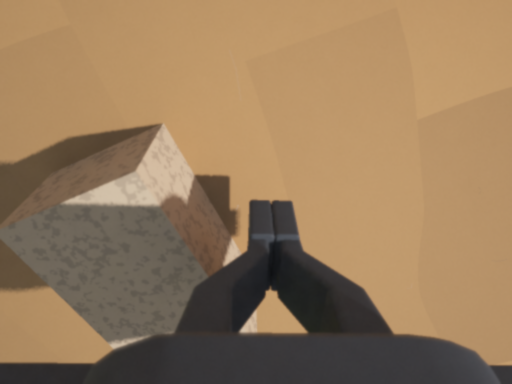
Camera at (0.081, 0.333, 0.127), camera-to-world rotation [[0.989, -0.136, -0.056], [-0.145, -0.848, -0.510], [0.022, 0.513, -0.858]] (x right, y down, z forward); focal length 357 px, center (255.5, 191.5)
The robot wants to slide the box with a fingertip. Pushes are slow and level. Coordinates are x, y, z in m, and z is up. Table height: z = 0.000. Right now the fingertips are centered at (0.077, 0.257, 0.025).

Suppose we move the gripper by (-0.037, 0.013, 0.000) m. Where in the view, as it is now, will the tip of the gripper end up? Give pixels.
(157, 211)

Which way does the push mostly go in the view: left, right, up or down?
left

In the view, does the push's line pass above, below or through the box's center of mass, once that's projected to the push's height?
Above it

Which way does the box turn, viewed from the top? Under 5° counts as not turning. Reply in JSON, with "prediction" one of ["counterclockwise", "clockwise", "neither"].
{"prediction": "counterclockwise"}
